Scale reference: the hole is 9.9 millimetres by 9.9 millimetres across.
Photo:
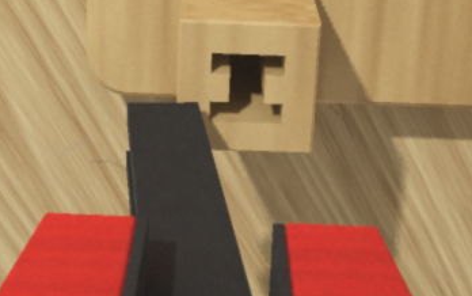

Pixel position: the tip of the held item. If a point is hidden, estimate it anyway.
(161, 135)

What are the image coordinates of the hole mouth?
(246, 88)

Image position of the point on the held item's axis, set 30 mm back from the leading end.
(181, 249)

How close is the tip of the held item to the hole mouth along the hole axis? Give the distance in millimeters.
2.9 mm

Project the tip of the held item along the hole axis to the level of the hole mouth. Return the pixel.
(163, 126)

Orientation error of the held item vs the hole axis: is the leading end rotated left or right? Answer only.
Left

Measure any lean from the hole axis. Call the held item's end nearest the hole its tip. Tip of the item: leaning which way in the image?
Left

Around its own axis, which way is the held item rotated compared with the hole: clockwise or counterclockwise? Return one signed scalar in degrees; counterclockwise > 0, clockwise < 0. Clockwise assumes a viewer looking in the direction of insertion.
0

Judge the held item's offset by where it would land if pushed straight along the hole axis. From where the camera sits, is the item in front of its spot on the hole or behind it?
behind

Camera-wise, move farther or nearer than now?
Nearer

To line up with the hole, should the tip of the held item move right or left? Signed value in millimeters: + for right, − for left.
11.2

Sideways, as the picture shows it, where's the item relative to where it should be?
Too far left

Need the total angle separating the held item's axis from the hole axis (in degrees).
7°
